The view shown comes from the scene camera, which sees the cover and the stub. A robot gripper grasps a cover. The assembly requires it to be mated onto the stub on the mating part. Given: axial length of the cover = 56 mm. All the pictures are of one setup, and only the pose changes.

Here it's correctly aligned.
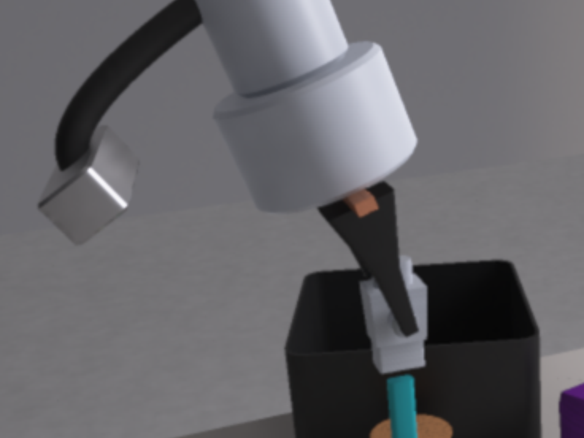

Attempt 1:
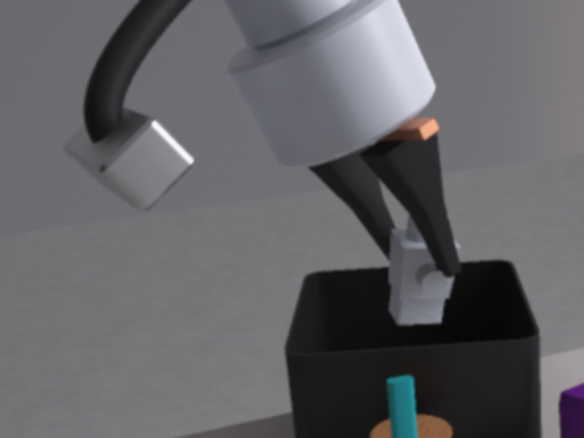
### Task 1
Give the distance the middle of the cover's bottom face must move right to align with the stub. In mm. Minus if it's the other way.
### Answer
-9.7

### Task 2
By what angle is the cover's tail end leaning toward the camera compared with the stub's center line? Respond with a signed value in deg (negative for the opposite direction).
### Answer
8

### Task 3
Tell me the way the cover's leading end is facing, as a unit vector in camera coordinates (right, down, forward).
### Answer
[-0.14, 0.88, 0.46]

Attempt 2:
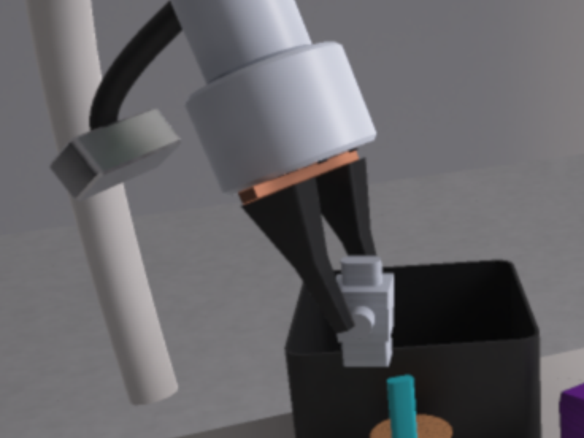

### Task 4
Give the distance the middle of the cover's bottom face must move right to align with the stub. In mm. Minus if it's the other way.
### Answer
15.5

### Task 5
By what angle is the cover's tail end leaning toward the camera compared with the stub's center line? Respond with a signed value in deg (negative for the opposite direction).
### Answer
4

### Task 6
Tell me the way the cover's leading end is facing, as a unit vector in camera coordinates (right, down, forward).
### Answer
[0.03, 0.91, 0.42]

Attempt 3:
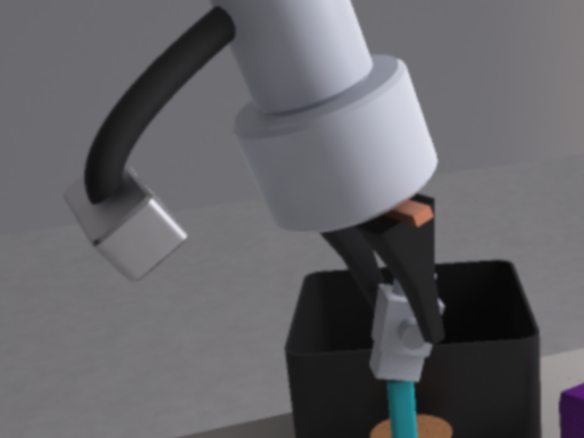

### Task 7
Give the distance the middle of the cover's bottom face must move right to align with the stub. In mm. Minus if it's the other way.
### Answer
2.9

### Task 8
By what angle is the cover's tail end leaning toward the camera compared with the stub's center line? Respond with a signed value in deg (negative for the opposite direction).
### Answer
-1

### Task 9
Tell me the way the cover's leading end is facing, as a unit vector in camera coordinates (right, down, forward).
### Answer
[-0.22, 0.92, 0.31]

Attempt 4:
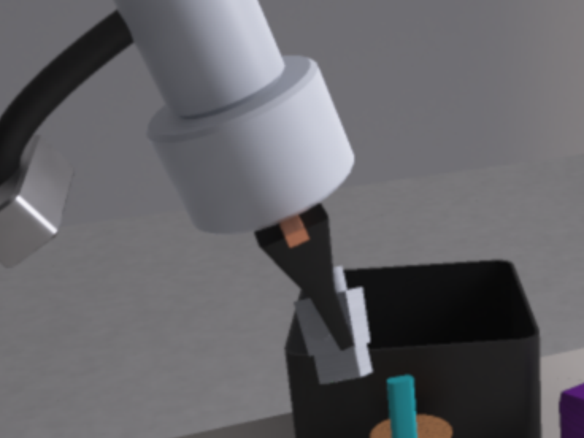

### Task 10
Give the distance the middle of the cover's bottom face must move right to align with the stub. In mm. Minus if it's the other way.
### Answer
26.9

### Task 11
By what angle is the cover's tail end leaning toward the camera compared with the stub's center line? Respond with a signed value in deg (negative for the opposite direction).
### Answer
-19

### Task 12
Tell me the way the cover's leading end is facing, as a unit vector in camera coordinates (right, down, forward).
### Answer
[0.21, 0.98, 0.04]

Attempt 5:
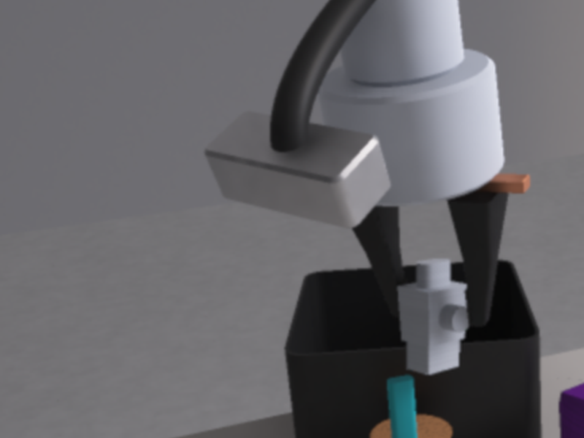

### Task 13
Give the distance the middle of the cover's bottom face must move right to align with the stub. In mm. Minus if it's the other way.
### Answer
-17.4

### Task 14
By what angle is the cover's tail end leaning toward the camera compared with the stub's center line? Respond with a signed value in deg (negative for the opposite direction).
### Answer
-8

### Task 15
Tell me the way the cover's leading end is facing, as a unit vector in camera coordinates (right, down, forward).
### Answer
[-0.01, 0.98, 0.22]

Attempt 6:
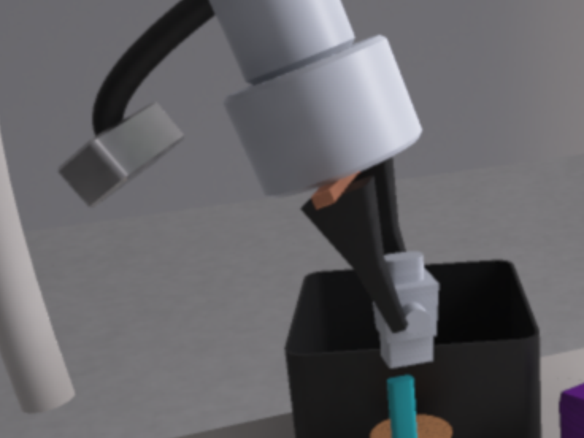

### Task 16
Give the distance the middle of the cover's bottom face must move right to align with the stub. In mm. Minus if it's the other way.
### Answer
-4.3

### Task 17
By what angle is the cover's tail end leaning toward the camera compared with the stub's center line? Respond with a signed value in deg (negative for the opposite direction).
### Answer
4

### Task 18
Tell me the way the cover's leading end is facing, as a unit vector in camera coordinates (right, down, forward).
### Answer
[0.02, 0.91, 0.41]

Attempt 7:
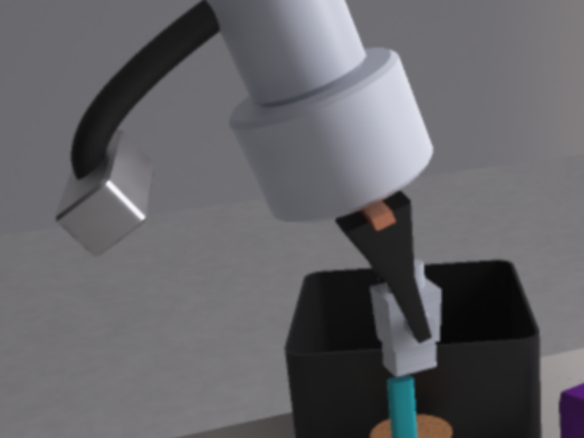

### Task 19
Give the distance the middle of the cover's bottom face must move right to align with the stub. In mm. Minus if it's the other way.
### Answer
-5.6

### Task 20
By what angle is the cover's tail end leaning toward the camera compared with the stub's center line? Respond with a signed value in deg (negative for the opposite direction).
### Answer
3

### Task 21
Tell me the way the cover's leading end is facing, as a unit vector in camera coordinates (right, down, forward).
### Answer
[0.03, 0.92, 0.40]
